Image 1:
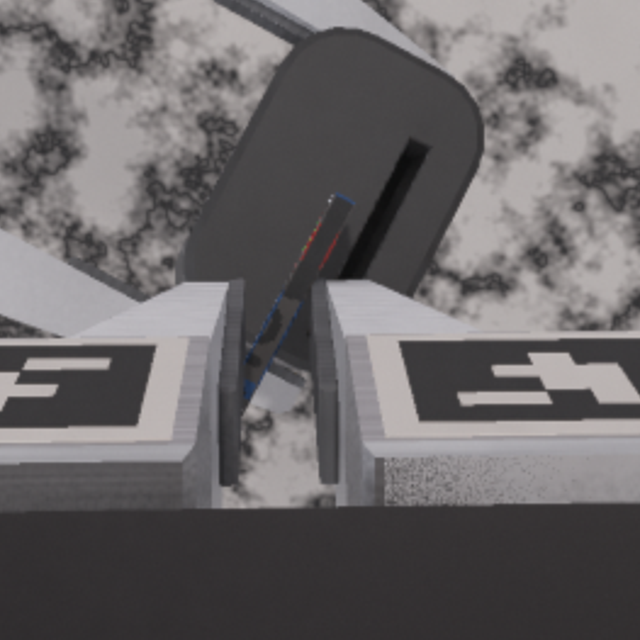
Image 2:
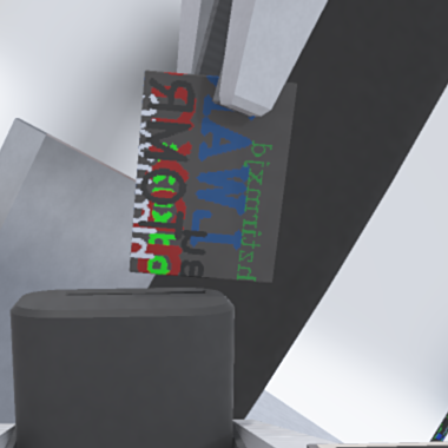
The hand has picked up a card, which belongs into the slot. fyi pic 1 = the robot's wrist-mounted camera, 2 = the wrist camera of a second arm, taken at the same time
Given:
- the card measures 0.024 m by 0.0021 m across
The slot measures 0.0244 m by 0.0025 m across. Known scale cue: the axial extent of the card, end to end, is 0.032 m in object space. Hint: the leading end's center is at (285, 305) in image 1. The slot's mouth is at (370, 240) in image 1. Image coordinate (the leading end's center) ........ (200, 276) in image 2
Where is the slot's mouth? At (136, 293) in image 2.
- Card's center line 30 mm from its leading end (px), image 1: (281, 317)
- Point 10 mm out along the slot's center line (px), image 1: (383, 235)
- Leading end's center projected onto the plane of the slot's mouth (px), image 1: (282, 305)
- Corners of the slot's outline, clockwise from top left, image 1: (410, 137), (430, 148), (328, 345), (308, 334)
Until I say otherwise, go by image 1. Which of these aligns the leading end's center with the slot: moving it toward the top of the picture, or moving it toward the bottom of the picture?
Up
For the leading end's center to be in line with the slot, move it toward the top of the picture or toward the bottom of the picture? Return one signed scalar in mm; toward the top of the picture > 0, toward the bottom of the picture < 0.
7.1
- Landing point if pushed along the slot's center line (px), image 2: (200, 296)
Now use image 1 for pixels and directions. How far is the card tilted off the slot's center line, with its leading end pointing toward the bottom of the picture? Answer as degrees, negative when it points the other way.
-2.9
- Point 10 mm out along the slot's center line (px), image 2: (135, 235)
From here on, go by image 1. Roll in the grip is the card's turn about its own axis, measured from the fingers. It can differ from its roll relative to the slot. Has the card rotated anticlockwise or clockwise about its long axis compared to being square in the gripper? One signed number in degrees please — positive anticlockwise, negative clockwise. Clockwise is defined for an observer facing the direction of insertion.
-28.8
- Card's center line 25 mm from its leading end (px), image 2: (216, 122)
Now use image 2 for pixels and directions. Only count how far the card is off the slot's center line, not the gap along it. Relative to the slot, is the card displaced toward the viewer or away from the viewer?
Toward the viewer
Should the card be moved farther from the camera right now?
Yes
